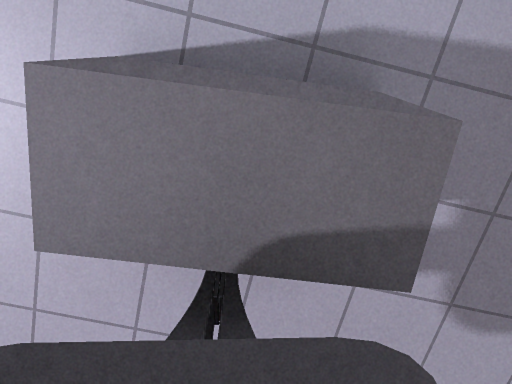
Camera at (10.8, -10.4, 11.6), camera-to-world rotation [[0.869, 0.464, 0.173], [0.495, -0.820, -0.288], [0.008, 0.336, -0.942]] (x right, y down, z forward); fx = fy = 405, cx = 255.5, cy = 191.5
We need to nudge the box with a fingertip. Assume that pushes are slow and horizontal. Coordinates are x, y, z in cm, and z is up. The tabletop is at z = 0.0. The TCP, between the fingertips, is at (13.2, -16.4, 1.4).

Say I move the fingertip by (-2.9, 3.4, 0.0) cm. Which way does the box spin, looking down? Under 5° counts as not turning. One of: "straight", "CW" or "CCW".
CW

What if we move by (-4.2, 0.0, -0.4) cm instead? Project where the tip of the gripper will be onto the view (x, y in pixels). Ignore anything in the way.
(92, 209)
